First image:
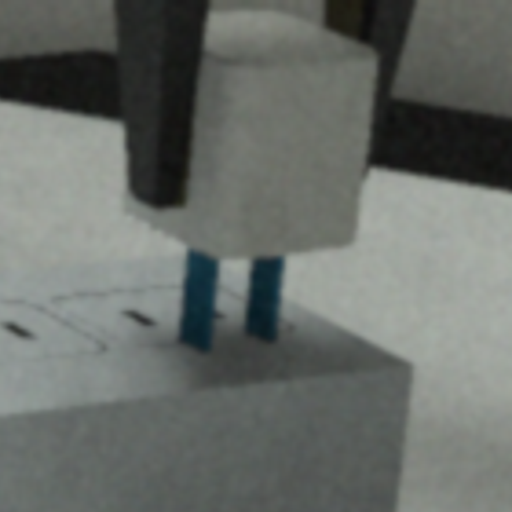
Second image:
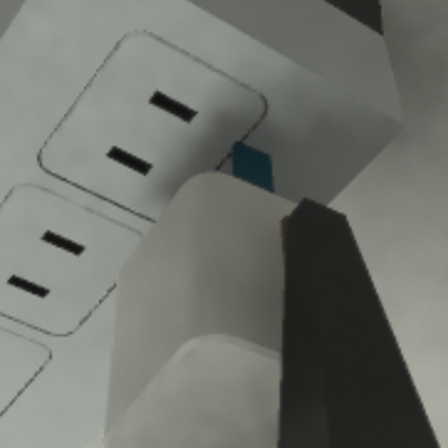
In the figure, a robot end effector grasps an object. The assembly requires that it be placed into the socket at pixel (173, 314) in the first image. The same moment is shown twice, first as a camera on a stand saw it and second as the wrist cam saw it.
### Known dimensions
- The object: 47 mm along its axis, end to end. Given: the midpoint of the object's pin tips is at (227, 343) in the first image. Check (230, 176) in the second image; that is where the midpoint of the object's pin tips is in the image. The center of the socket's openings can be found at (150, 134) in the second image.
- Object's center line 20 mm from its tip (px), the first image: (240, 214)
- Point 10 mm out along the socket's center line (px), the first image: (179, 251)
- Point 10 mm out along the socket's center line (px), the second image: (147, 177)
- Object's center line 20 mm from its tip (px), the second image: (234, 268)
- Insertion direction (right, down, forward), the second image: [-0.02, -0.62, 0.78]
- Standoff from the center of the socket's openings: 0.2 mm
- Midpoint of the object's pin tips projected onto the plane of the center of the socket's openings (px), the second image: (230, 175)
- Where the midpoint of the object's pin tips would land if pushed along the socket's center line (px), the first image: (227, 344)
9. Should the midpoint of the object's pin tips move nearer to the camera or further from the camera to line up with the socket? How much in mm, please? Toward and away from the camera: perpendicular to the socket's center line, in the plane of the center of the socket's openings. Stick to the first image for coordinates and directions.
12.2 mm further
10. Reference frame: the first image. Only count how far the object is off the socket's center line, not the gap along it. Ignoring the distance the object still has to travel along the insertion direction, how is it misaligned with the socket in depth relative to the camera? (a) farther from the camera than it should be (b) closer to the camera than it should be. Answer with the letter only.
b
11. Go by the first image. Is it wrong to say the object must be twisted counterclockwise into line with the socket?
Yes
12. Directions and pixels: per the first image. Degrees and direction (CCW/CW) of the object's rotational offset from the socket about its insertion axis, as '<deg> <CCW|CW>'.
4 CCW
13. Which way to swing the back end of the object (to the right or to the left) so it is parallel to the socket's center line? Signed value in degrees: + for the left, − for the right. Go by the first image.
0
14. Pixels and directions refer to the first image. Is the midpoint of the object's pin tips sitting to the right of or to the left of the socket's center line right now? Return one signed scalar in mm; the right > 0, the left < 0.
8.6
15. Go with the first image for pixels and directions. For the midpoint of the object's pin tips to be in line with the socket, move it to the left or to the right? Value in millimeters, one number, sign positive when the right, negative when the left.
-8.6
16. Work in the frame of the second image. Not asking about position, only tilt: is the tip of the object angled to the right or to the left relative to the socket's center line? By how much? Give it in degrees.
1 degree left
